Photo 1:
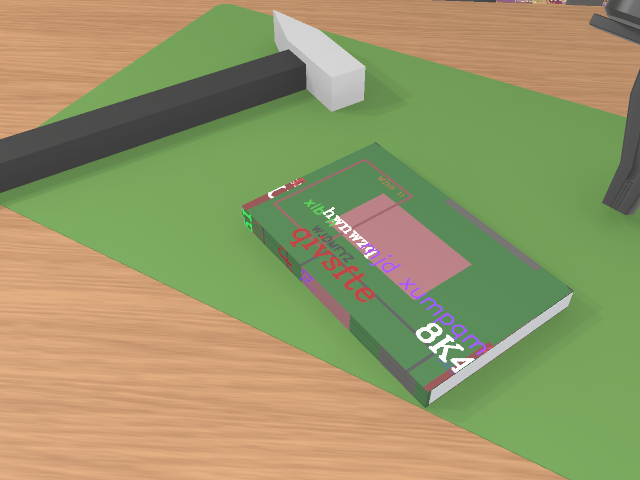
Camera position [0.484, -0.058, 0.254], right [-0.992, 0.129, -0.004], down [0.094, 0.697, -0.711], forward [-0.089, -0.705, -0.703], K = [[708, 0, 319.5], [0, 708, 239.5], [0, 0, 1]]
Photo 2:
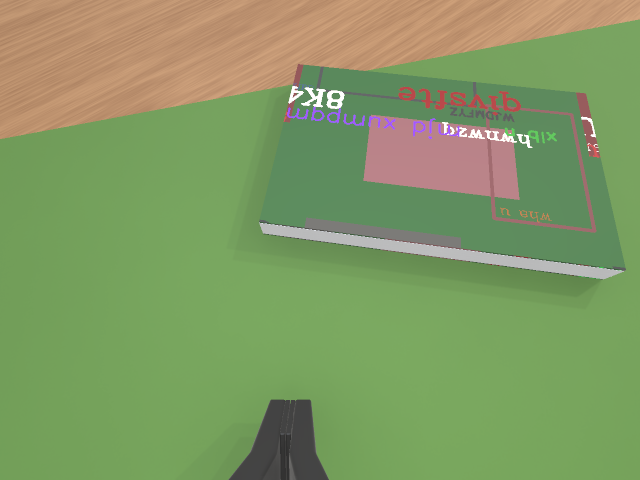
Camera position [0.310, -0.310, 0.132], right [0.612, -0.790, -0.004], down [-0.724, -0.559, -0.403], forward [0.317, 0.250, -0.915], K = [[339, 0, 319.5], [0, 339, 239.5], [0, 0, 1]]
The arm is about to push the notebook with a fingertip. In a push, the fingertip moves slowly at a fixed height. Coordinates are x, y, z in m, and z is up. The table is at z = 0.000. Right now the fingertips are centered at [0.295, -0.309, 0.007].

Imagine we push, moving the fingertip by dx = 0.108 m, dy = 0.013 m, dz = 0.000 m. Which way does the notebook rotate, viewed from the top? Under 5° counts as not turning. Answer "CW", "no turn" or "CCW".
no turn
